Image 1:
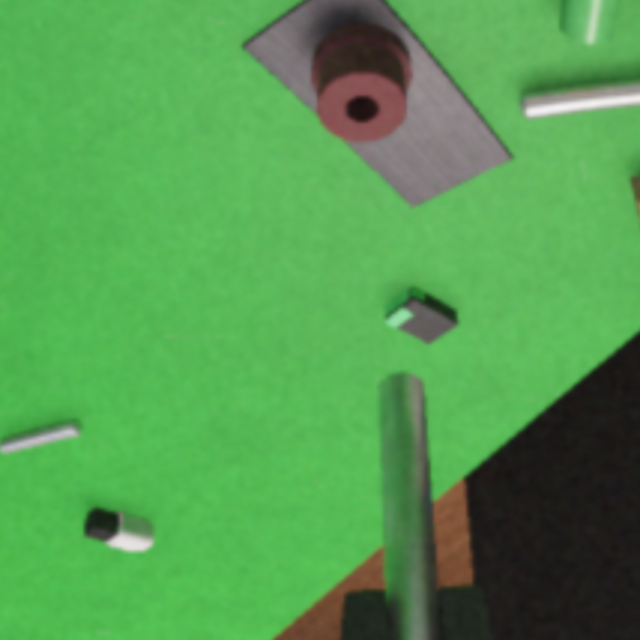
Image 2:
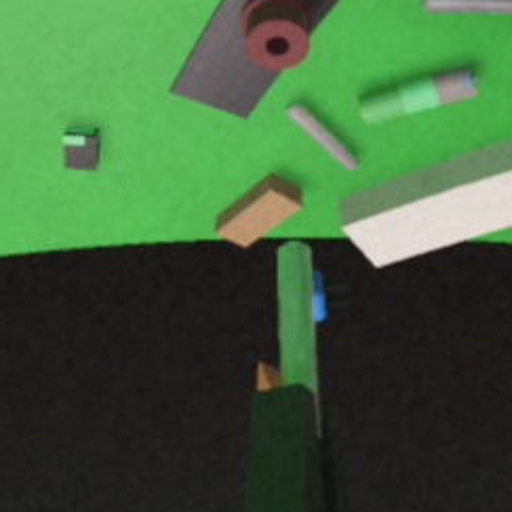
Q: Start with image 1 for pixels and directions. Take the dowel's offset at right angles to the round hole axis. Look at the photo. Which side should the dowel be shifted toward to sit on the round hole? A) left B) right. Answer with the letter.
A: A
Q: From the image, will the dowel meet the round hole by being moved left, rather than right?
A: Yes
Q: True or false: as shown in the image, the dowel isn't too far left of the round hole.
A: True
